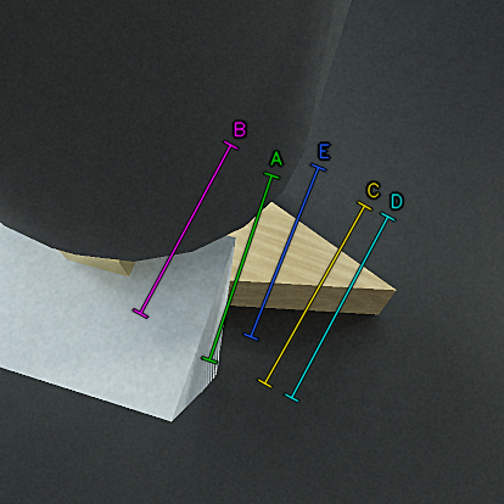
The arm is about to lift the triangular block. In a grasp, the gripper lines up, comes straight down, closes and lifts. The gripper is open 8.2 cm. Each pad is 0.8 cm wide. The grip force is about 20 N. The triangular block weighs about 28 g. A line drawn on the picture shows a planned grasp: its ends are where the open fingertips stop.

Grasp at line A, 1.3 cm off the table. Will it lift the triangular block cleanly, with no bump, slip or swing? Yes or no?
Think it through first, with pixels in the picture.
Open fingertips: (209, 360) and (271, 175)
Way in: clear.
The fingers overlap it by 1.6 cm from their tips.
Width at the pads: 3.8 cm
Once gripped, the pads press on it about 20° from head-on.
Weight: about 28 g
Center of mass: (268, 260), 1.0 cm horizontally from the middle of where it's gripped
The pads can hold that.
Answer: Yes
